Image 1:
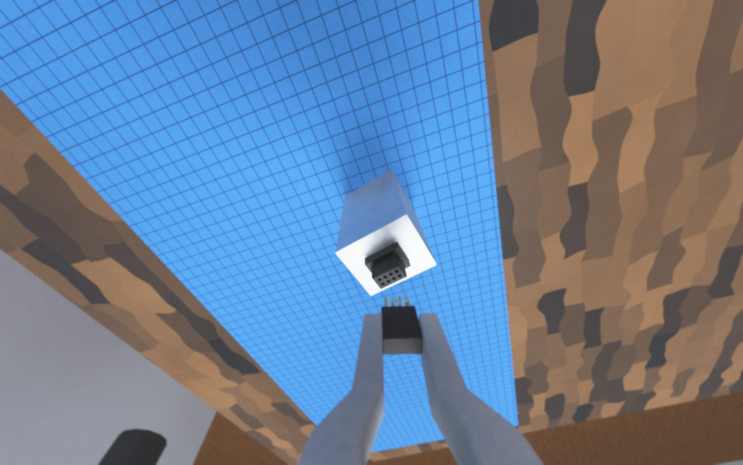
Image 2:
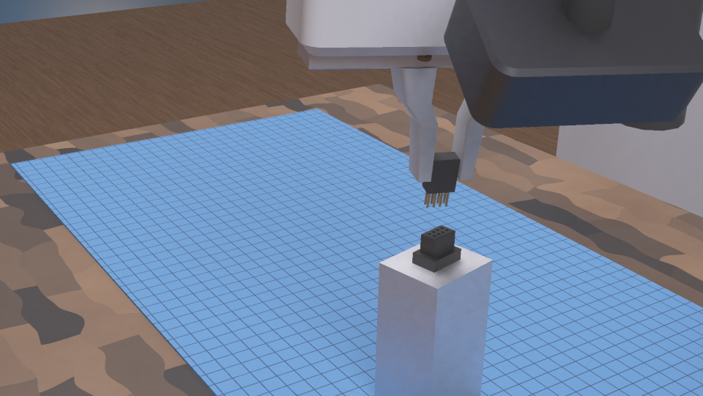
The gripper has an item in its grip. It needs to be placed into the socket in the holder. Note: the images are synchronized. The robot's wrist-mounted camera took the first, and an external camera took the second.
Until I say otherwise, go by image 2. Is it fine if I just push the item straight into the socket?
Not yet. Tilt the item's tail end 5° left and 9° away from the camera, pivoting on its tip. Twist it 30° counterclockwise, as seen from its tail end. Shift the item 1.7 mm right and 0.8 mm towards the camera. Then push it straight in.
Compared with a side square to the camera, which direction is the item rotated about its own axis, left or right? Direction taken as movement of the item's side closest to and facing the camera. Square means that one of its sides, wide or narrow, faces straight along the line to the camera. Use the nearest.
Right
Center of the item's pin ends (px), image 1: (395, 300)
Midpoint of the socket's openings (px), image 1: (389, 277)
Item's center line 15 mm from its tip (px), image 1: (400, 329)
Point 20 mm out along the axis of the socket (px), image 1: (395, 317)
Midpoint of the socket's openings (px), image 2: (438, 231)
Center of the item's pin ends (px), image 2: (435, 204)
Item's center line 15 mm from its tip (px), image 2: (441, 171)
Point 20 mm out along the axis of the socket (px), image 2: (441, 184)
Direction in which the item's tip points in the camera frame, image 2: [-0.09, 0.84, 0.54]
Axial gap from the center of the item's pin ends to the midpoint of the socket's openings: 11.0 mm
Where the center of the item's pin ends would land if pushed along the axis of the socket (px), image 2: (434, 230)
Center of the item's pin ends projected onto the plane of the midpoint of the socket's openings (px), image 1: (392, 280)
